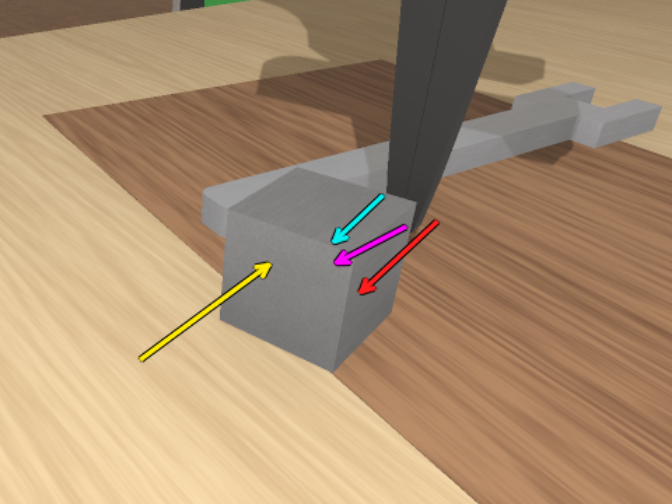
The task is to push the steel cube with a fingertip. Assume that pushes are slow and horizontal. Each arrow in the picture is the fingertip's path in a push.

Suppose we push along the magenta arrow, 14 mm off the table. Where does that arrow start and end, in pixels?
From (404, 227) to (336, 262)

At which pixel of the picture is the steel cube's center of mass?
(313, 263)

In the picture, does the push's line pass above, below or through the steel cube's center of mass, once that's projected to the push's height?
Through it

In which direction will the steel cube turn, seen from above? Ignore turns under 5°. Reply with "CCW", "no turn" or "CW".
no turn
